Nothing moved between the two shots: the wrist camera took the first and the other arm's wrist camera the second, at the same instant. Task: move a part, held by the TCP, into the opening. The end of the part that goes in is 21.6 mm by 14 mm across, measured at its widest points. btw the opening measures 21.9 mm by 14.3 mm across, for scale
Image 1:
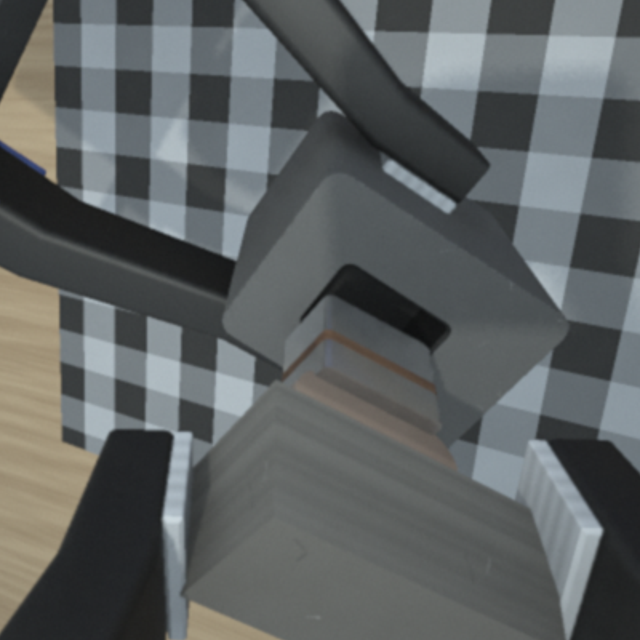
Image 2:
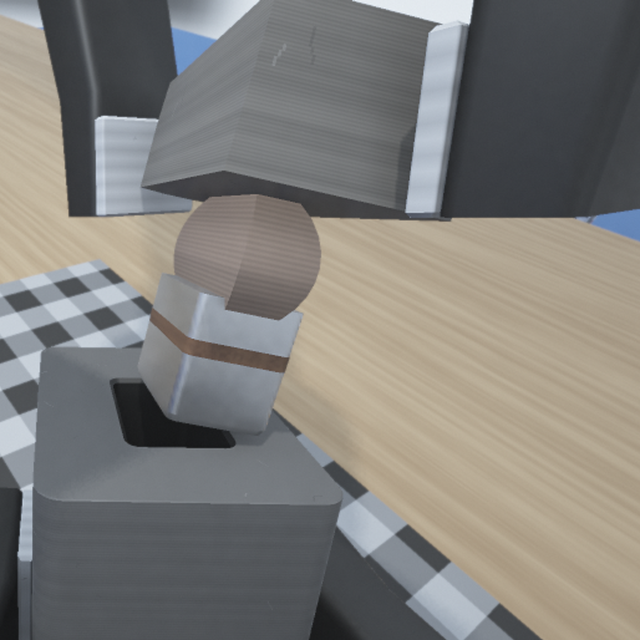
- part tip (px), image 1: (356, 342)
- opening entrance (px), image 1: (374, 326)
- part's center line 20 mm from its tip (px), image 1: (359, 434)
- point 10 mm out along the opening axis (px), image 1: (379, 357)
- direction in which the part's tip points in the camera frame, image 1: [0.15, -0.57, 0.81]
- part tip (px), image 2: (192, 400)
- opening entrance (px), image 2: (165, 408)
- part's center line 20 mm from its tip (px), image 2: (229, 272)
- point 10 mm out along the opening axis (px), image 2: (171, 348)
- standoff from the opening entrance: 2.2 mm
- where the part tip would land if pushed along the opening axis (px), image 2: (190, 412)
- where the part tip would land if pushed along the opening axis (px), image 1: (355, 336)

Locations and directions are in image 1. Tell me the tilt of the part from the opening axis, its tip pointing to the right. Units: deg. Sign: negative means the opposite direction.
3.5

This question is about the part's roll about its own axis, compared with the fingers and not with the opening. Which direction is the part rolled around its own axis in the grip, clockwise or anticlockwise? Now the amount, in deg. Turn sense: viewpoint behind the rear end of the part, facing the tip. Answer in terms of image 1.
clockwise, 29.1 degrees

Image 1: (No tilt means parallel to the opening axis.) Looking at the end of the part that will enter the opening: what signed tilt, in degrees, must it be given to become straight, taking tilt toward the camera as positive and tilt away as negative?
-11.4°

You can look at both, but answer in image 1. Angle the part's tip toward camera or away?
away

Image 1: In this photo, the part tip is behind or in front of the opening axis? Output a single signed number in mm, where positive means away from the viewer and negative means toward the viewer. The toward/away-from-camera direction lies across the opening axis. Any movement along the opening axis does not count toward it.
1.6

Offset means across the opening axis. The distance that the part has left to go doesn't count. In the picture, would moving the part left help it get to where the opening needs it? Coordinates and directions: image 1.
No

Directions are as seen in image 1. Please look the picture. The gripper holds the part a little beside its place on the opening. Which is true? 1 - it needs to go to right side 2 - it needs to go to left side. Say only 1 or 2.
1

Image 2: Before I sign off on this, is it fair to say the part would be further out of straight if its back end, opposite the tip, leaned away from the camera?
Yes

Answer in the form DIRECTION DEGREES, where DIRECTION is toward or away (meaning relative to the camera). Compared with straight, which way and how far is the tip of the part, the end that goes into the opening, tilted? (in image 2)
toward 8.1
